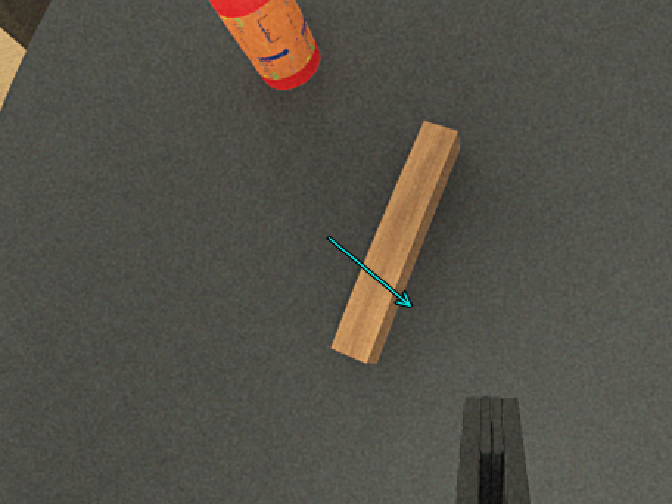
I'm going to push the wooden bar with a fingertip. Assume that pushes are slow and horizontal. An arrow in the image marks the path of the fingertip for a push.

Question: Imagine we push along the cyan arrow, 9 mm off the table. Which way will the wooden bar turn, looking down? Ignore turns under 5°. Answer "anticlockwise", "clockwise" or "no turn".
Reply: anticlockwise
